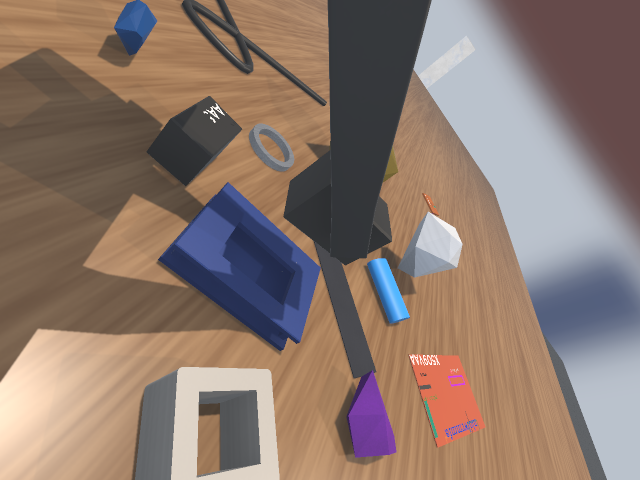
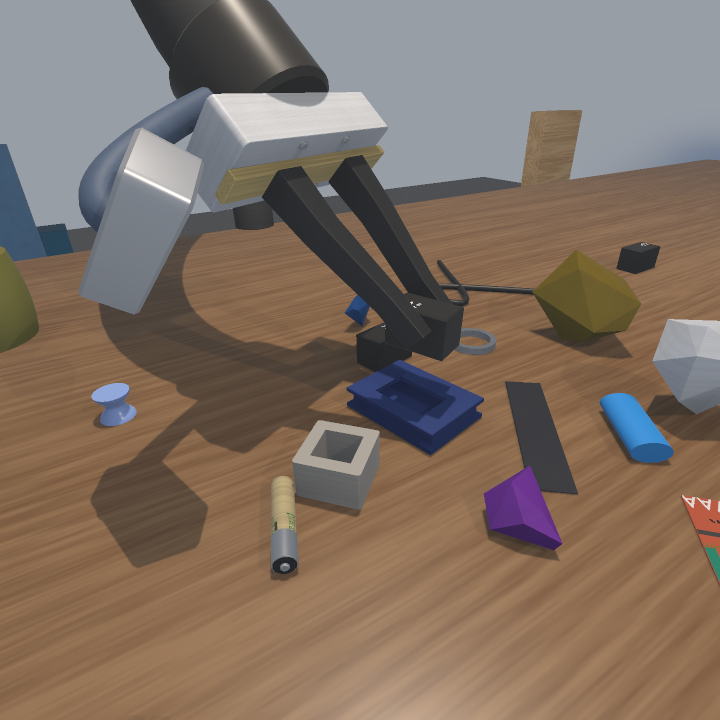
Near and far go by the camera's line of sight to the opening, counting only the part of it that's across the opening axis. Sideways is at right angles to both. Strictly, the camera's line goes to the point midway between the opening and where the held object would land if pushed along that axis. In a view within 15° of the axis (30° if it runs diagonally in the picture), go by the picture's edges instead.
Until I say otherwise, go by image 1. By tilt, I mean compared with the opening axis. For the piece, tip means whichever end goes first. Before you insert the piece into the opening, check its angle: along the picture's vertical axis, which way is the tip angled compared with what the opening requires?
Up

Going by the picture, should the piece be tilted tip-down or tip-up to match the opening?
tip-down

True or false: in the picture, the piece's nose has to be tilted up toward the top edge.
False

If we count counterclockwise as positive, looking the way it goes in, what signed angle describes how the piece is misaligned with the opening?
12°

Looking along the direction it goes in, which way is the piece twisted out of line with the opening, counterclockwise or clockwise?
It's twisted 12° counterclockwise out of line.

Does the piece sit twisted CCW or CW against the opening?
It sits twisted 12° CCW.

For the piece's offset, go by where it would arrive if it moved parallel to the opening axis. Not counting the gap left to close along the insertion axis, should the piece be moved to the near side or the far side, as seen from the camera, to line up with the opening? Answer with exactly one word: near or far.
near

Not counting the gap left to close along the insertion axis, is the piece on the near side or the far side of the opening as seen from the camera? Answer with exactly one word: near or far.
far

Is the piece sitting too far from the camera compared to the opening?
Yes
